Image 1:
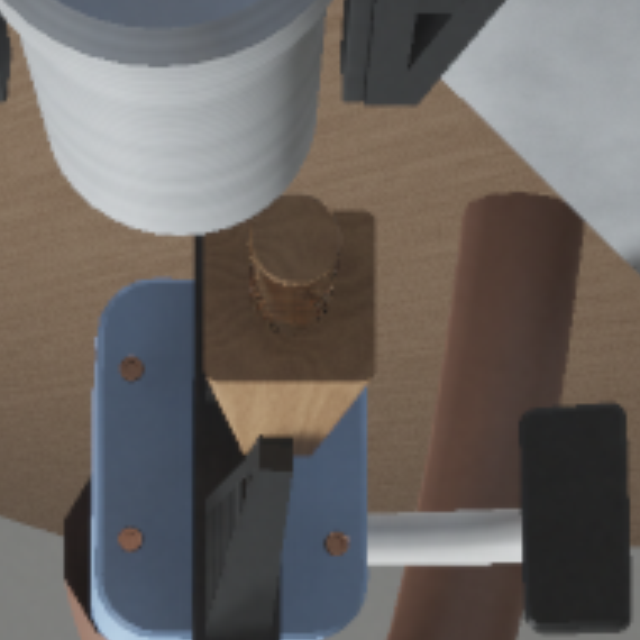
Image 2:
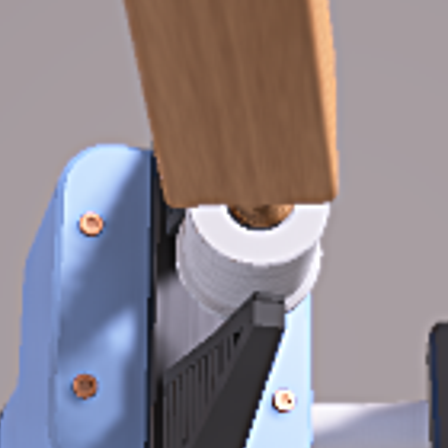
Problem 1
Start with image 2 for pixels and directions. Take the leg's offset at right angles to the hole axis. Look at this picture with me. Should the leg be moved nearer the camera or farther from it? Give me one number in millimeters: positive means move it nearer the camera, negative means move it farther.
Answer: -10.6 mm
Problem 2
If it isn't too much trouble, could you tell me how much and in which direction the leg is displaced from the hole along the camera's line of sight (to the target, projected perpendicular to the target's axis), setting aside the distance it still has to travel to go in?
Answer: 10.6 mm toward the camera
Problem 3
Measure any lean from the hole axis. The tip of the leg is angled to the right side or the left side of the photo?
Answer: It is angled to the right side.
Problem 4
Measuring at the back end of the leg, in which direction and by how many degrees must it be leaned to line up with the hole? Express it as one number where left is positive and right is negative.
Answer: -8°
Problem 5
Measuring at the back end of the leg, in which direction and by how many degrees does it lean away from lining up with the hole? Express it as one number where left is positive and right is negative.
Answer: +8°
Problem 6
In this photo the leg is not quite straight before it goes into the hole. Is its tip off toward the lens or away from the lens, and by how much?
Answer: Away from the lens, 2°
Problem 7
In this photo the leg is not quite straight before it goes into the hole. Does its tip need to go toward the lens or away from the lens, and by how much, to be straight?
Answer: Toward the lens, 2°
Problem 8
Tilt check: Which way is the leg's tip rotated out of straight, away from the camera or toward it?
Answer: The tip is rotated 2° away from the camera.
